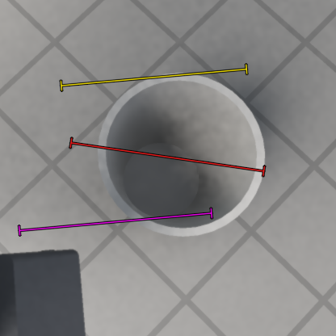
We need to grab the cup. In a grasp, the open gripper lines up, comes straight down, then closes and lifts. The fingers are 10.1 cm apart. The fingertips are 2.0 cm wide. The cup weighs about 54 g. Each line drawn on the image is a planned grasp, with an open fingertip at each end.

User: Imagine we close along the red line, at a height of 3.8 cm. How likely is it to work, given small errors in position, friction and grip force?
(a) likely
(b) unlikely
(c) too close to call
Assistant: a
